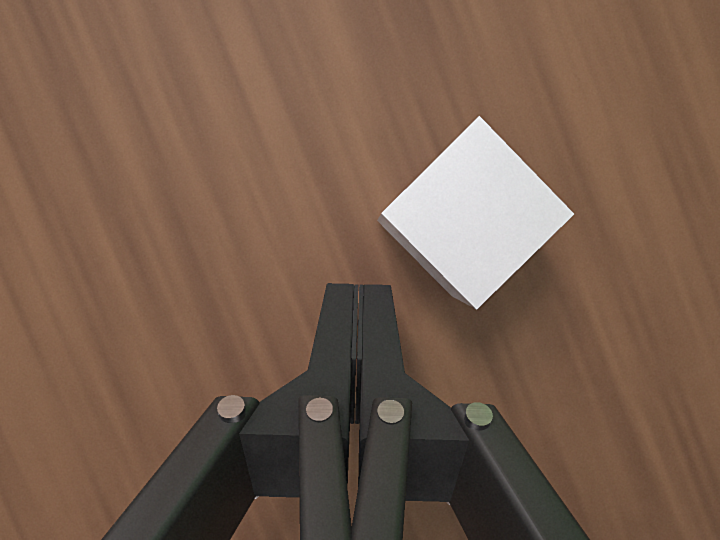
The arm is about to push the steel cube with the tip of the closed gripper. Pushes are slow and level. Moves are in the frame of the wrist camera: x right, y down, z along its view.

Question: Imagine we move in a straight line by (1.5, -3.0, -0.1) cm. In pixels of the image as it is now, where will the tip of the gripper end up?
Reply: (419, 196)

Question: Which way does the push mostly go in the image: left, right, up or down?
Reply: up

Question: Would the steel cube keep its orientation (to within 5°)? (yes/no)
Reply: no
